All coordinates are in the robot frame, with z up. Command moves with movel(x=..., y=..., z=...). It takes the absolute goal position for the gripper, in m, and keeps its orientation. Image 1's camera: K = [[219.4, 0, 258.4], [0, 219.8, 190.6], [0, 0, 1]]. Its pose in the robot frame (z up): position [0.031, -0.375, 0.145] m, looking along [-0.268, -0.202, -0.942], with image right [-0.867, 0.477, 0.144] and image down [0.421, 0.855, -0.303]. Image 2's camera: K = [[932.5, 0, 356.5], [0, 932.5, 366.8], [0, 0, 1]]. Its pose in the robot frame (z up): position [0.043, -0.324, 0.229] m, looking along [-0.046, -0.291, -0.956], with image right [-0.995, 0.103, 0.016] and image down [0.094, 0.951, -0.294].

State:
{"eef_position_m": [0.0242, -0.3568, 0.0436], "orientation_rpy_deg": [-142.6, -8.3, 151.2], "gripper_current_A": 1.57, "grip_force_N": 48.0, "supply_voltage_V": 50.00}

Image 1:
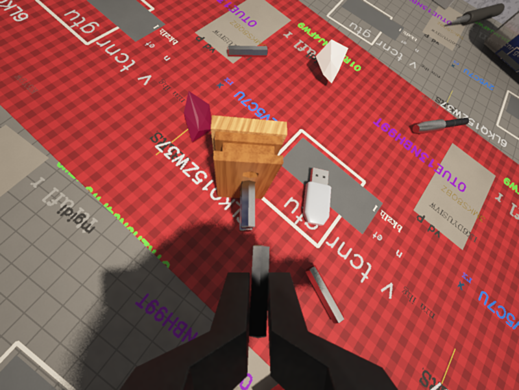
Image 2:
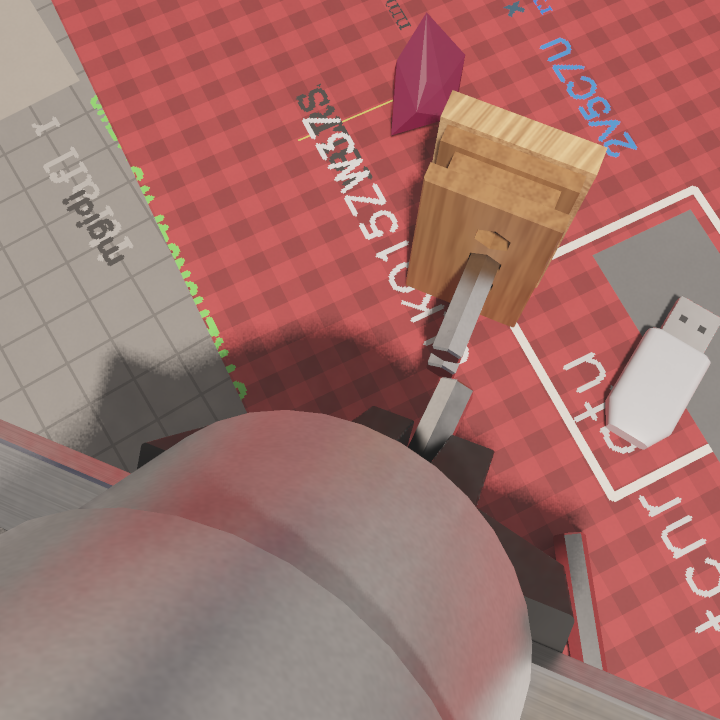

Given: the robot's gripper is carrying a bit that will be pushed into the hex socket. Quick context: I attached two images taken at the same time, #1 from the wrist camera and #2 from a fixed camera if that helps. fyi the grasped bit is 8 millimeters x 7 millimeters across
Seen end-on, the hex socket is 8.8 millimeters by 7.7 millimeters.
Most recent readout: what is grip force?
48.0 N

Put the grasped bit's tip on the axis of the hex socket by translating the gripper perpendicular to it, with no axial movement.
movel(x=0.0285, y=-0.3592, z=0.0412)
